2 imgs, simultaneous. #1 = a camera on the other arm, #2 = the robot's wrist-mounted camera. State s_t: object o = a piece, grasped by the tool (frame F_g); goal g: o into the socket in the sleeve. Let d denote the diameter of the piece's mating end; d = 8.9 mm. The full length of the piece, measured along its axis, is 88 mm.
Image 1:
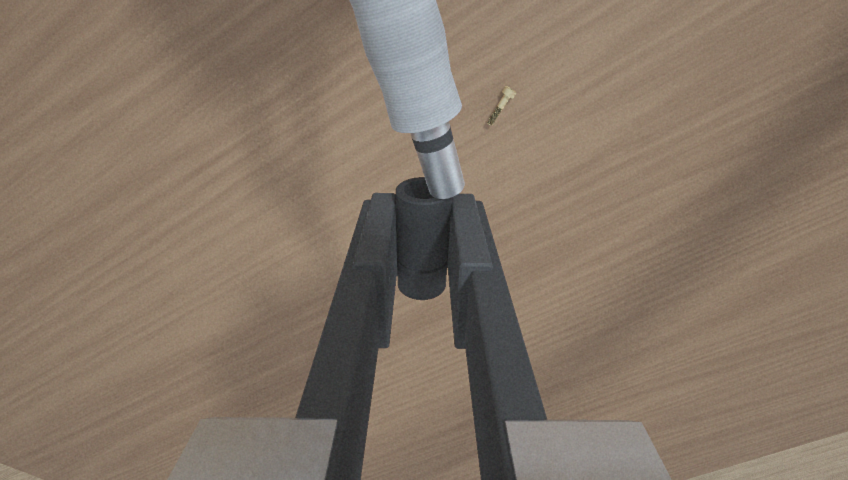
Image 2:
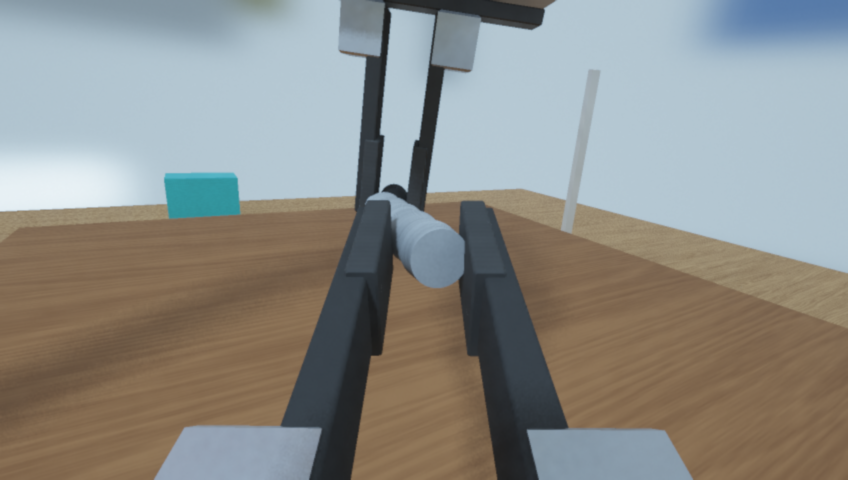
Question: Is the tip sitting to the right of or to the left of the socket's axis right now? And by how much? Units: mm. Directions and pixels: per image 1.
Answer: Right, 5.8 mm

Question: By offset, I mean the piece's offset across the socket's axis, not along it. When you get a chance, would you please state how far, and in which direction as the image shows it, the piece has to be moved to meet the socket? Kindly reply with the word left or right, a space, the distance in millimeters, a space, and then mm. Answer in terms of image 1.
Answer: left 5.8 mm

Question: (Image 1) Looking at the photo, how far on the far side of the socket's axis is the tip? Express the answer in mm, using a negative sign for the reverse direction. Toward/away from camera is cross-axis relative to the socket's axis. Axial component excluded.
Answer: -1.9

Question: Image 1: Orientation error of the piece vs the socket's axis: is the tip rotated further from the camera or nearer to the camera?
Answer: Further

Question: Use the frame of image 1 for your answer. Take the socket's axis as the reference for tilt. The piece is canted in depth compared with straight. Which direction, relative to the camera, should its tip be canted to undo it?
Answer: Toward the camera
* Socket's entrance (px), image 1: (424, 189)
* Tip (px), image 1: (447, 188)
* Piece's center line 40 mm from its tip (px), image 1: (395, 11)
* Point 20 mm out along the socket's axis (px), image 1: (425, 109)
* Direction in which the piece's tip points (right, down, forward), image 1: [0.27, 0.73, 0.63]
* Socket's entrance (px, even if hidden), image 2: (388, 210)
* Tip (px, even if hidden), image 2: (375, 204)
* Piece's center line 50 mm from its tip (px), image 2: (402, 227)
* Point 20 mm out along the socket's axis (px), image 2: (382, 221)
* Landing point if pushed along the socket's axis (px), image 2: (375, 204)
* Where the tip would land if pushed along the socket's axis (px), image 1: (447, 193)

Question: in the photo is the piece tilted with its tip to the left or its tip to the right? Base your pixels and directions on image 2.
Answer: left

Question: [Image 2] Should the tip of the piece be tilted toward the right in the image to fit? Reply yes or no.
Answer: yes

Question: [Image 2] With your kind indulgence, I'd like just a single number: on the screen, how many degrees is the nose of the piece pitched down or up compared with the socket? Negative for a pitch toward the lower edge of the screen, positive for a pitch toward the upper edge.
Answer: -3°

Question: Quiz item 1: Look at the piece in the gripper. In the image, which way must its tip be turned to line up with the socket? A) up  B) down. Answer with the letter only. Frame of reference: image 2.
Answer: A
